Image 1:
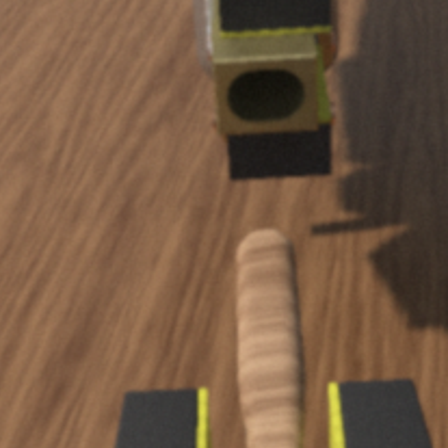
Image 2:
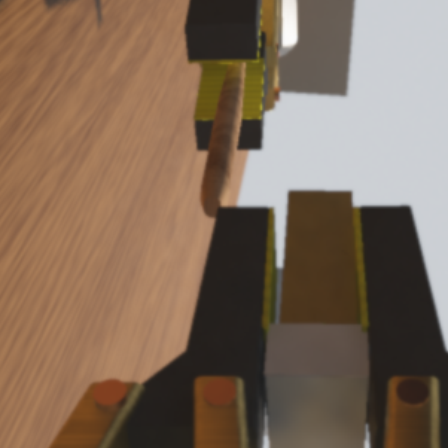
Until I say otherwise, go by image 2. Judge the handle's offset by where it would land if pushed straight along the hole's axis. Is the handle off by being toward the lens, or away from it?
Away from the lens, 4 mm.
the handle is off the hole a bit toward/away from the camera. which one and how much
away, 4 mm
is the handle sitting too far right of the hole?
no
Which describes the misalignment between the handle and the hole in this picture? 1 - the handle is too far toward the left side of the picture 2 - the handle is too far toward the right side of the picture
1
